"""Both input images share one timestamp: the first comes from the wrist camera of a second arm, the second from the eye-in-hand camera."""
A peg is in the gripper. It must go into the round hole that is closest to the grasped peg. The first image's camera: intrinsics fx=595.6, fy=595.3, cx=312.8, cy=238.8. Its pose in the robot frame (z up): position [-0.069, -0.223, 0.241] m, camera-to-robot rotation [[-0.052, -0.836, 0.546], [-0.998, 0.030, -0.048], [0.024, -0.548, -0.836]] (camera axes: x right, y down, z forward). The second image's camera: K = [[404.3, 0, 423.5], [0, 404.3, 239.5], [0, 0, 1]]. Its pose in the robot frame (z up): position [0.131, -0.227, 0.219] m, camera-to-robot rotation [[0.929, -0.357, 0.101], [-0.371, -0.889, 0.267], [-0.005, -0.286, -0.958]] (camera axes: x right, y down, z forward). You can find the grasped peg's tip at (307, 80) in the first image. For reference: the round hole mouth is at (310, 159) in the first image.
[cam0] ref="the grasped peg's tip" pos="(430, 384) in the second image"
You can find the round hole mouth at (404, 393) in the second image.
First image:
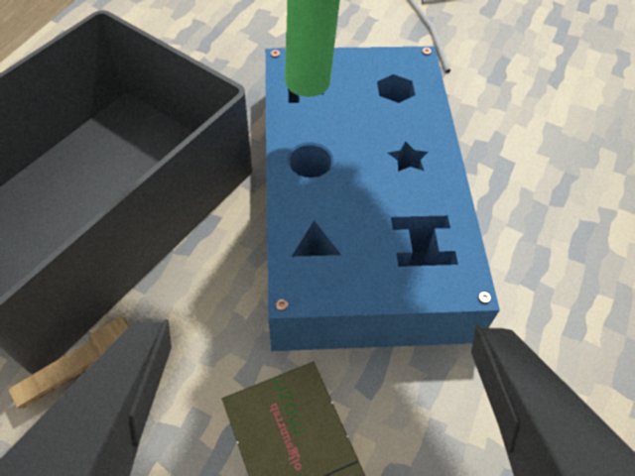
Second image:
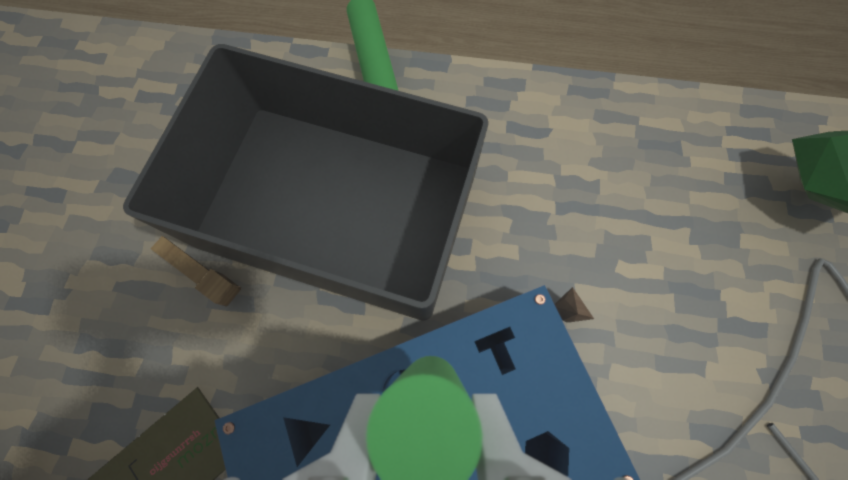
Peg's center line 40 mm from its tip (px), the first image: (313, 1)
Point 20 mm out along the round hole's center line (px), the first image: (311, 130)
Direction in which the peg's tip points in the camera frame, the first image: [-0.06, 0.51, 0.86]
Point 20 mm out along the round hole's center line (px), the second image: (402, 397)
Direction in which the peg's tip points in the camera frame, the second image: [0.03, 0.24, 0.97]
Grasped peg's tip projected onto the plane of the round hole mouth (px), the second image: (430, 379)
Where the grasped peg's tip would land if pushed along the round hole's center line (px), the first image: (306, 139)
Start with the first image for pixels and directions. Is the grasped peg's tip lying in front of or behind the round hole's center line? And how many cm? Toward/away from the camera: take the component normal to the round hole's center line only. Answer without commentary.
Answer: Behind, 1.27 cm
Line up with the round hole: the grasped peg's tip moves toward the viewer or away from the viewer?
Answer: Toward
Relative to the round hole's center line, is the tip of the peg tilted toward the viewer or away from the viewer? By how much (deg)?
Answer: Away, 2°
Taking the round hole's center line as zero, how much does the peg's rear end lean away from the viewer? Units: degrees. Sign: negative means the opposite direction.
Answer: -2
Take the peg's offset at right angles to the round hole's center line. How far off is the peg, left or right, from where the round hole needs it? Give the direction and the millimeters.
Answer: 2.1 mm left
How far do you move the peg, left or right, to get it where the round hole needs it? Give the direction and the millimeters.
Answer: 2.1 mm right
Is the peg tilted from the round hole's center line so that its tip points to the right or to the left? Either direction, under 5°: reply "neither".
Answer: neither
